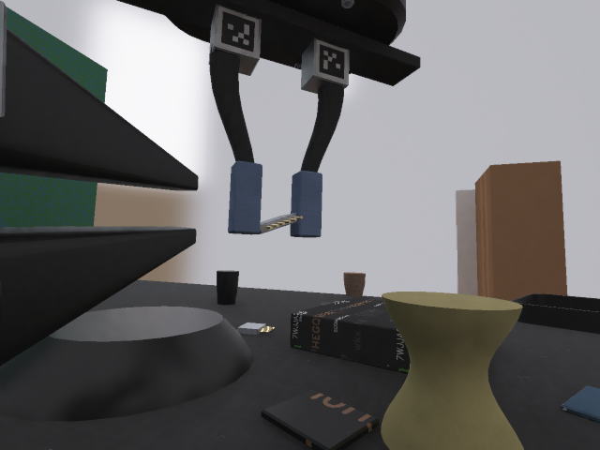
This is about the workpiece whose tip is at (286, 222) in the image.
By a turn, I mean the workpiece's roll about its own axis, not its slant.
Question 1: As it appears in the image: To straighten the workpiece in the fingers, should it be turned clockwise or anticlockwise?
Clockwise
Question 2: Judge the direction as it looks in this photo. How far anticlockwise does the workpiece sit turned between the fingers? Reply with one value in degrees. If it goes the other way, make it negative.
21
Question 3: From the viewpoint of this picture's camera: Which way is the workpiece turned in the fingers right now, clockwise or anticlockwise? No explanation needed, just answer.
Anticlockwise
